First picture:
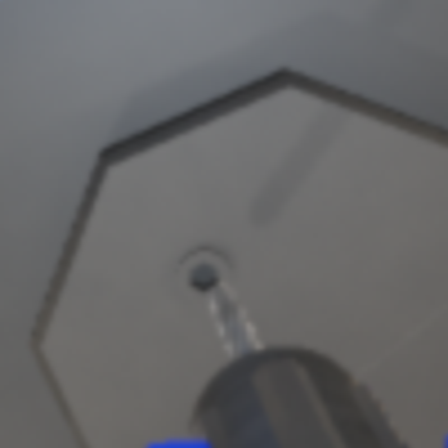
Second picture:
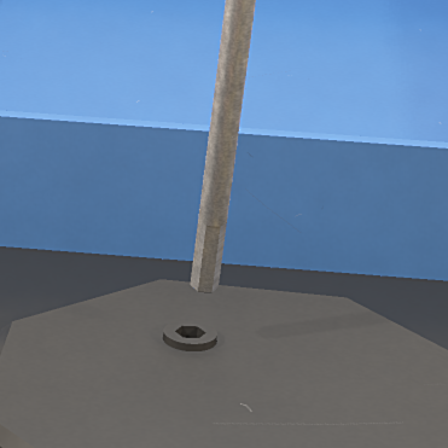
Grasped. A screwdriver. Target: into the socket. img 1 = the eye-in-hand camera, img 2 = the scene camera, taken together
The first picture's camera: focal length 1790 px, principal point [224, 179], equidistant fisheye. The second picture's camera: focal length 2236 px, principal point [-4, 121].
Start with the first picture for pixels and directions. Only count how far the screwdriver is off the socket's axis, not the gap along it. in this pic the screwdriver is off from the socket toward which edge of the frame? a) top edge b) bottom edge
b

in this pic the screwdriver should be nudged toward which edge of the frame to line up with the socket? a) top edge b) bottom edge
a

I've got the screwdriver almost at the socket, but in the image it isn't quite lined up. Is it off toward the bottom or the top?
bottom

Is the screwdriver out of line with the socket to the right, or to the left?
right

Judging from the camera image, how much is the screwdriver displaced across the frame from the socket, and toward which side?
1.9 mm toward the right

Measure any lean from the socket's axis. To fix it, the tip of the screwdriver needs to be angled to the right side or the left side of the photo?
It needs to be angled to the right side.

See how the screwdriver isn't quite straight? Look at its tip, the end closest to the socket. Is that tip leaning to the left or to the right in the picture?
Left

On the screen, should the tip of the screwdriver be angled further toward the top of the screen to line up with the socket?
No
